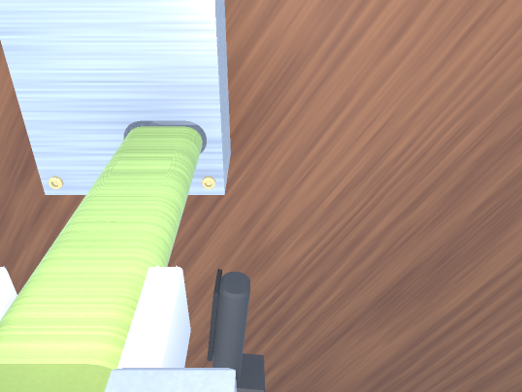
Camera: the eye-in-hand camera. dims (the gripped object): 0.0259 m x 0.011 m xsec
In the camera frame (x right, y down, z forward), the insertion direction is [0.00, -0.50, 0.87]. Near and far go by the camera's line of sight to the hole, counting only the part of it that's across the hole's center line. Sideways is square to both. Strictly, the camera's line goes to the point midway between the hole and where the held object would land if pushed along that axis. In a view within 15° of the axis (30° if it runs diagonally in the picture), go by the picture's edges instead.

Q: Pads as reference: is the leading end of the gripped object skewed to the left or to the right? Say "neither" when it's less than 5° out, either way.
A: neither

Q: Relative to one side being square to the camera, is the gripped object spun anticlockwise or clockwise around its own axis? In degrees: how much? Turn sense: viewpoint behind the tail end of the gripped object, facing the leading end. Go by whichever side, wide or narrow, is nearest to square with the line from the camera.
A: 29° anticlockwise
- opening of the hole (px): [165, 139]
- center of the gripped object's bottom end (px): [164, 141]
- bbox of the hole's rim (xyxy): [123, 120, 206, 157]
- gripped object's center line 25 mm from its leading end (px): [148, 176]
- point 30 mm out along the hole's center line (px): [145, 182]
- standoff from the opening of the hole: 1.1 mm
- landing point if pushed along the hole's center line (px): [165, 140]
